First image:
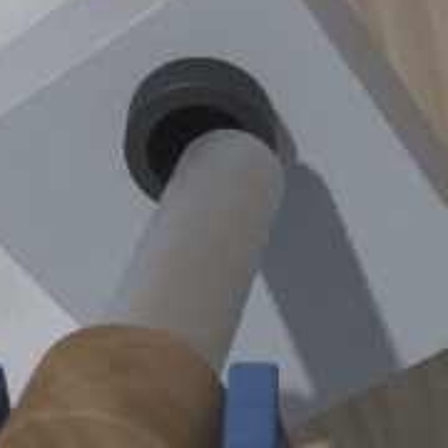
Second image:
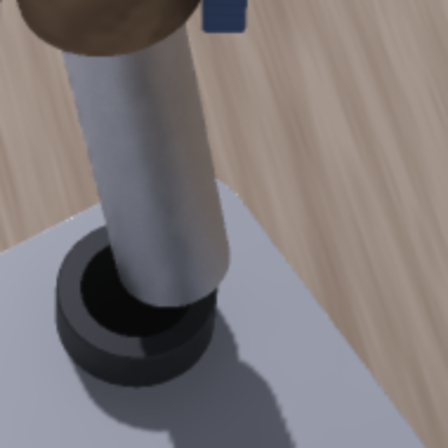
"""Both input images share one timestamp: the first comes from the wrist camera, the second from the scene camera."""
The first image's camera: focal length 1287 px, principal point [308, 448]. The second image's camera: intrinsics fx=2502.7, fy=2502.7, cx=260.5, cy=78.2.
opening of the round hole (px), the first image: [200, 153]
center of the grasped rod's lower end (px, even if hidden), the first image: [232, 177]
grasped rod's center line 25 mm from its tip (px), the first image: [198, 258]
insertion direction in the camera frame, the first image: [-0.03, -0.68, 0.73]
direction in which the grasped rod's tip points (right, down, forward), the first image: [0.14, -0.61, 0.78]
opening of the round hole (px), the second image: [137, 287]
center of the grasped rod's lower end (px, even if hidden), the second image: [174, 263]
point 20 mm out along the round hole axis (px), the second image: [141, 217]
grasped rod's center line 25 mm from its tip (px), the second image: [151, 158]
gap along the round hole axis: 7.5 mm
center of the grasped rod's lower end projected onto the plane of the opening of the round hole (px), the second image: [172, 288]
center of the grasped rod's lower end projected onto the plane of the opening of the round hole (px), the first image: [233, 152]
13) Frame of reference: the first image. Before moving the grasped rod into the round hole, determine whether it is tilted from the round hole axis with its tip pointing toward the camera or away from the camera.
away
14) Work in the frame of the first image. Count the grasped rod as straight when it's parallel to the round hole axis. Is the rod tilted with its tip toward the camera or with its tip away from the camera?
It's tilted 4° with its tip away from the camera.
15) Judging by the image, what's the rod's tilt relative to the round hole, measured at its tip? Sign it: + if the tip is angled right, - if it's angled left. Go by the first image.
10°
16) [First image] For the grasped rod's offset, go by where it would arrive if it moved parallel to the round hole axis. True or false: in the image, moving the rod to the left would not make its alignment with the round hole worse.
True
